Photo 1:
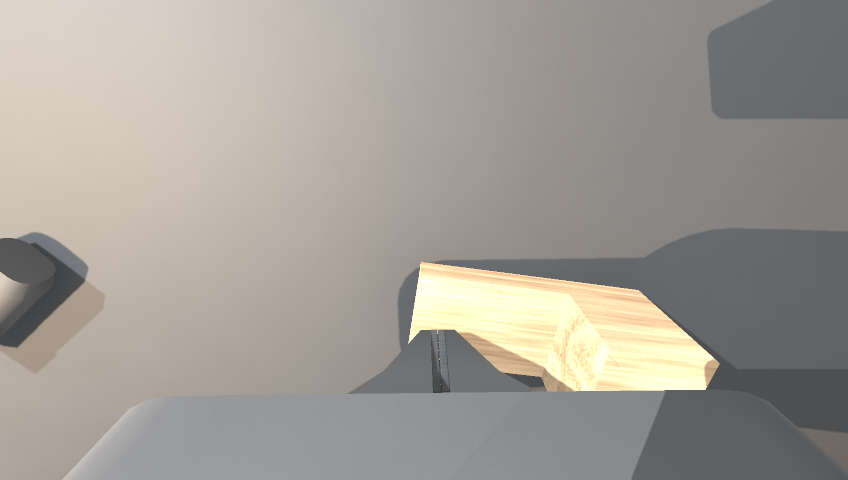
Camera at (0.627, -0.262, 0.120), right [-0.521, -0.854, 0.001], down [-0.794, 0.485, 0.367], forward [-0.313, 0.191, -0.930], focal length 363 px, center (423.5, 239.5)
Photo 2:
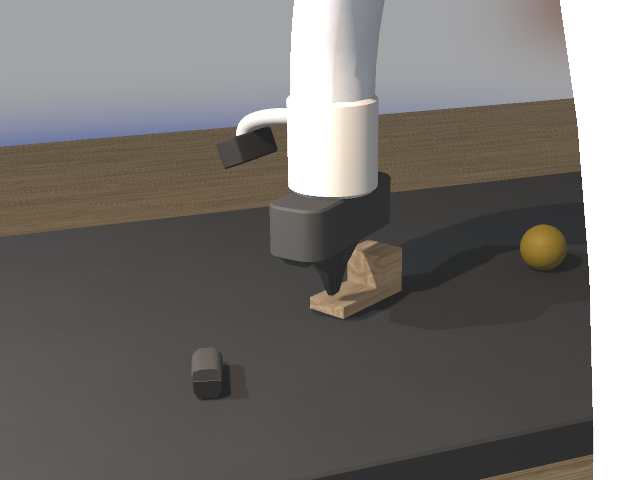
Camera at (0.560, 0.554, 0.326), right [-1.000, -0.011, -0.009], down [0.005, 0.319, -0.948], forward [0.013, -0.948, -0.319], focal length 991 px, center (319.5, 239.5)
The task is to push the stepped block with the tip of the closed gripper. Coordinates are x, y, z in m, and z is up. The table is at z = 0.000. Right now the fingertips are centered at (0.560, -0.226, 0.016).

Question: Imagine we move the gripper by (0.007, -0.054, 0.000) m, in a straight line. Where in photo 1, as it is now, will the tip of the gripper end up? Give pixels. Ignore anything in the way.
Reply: (576, 241)

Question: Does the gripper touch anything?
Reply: No
